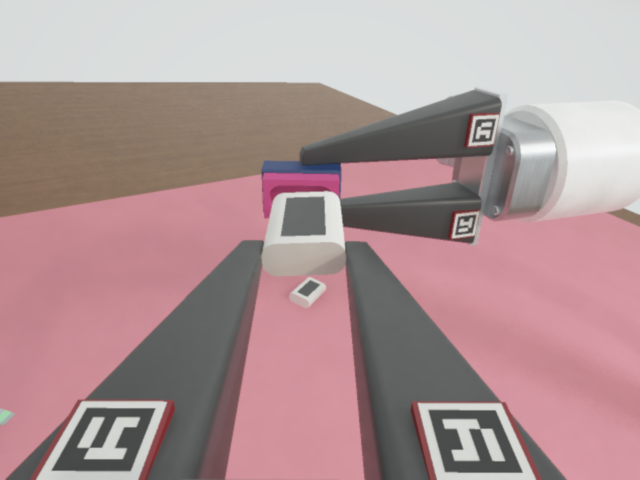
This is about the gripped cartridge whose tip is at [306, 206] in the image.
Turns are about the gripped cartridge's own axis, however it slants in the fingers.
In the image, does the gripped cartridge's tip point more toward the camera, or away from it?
Away
